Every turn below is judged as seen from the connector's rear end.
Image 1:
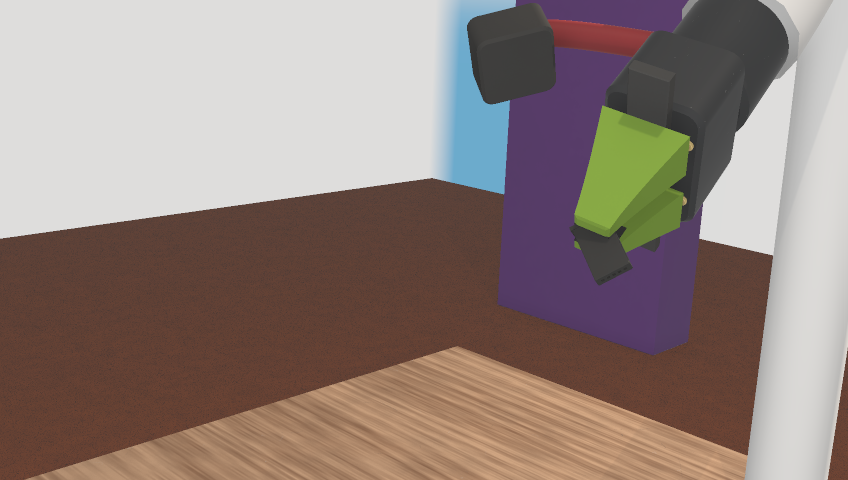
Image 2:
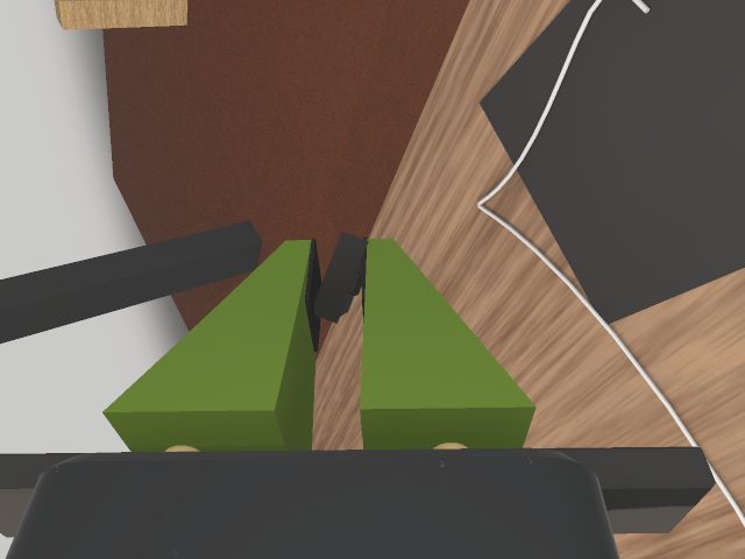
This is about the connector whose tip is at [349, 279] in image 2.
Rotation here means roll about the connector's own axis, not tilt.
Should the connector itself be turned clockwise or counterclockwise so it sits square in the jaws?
Counterclockwise

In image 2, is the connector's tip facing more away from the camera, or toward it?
Away
